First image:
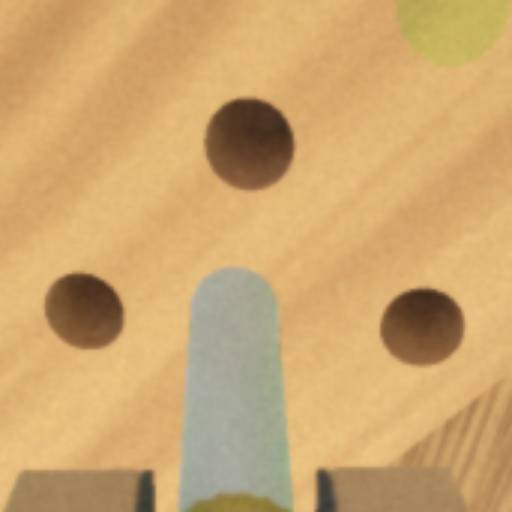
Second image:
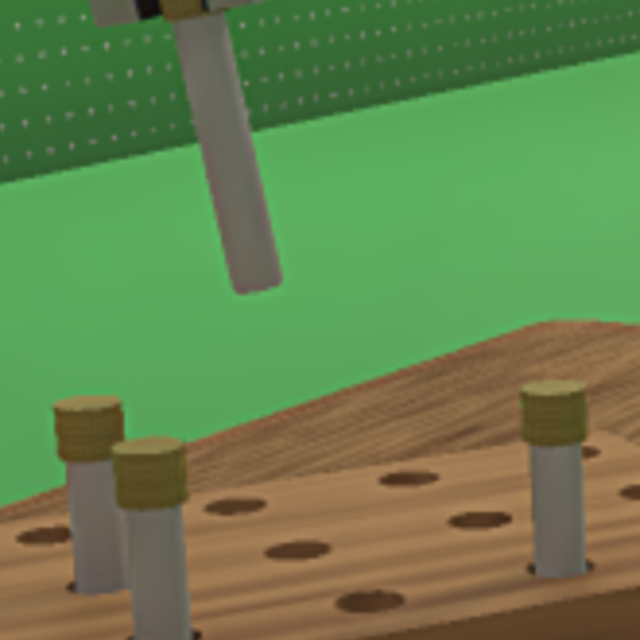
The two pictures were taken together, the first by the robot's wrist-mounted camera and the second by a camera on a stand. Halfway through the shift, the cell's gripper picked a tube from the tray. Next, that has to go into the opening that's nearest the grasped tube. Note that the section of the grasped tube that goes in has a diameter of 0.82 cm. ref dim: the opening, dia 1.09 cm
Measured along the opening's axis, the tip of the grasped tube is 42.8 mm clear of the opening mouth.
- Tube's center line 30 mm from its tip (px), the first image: [235, 461]
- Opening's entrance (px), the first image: [249, 145]
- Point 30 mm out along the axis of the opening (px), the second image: [286, 368]
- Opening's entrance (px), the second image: [298, 550]
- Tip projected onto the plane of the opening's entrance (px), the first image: [282, 149]
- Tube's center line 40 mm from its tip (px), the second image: [202, 36]
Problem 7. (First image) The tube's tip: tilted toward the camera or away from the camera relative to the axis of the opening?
Away
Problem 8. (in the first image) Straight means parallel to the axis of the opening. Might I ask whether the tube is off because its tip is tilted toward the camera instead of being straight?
No
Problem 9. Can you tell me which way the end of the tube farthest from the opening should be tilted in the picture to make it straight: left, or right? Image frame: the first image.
Left
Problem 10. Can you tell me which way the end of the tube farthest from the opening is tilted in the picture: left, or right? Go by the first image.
Right
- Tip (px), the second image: [258, 288]
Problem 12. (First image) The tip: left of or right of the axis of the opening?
Right
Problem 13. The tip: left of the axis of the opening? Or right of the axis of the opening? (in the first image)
Right
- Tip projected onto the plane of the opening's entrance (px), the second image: [276, 548]
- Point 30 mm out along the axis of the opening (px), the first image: [211, 245]
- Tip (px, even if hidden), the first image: [234, 305]
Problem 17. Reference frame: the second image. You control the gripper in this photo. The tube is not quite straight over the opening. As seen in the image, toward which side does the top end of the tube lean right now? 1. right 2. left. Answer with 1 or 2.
2
